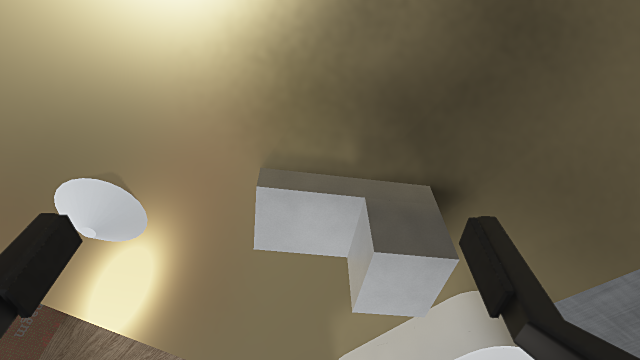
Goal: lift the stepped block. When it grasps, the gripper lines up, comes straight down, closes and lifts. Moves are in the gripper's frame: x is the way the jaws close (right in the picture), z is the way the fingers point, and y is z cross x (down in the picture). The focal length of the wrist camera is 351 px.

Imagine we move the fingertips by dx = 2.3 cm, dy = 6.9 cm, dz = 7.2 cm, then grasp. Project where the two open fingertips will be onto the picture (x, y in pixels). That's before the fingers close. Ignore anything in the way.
(245, 220) and (424, 222)

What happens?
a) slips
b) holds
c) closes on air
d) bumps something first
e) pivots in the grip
d

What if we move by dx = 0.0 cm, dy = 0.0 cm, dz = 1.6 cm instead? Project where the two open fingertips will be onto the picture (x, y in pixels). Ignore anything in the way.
(106, 186) and (444, 189)

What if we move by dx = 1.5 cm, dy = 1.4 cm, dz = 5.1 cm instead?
(200, 156) and (448, 159)
